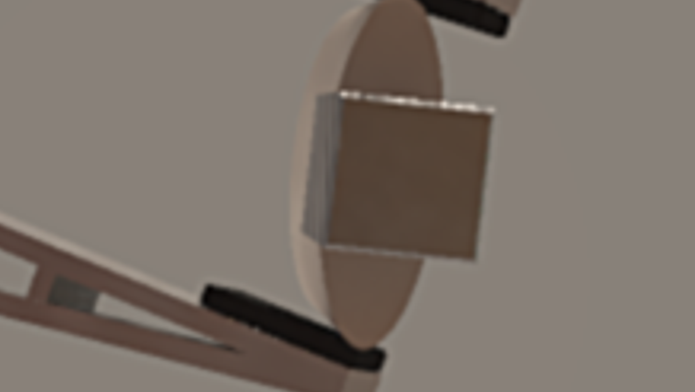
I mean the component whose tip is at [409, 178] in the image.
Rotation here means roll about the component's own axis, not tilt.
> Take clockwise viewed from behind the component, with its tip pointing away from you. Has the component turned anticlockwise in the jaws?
no
